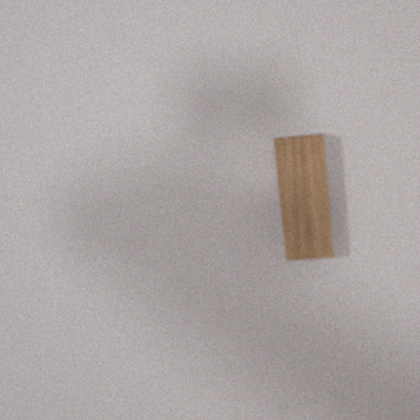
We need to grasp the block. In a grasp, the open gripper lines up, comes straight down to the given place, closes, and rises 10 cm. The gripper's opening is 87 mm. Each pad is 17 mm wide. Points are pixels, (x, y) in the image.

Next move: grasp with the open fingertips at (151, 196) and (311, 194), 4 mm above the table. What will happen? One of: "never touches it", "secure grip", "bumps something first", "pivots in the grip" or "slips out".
bumps something first
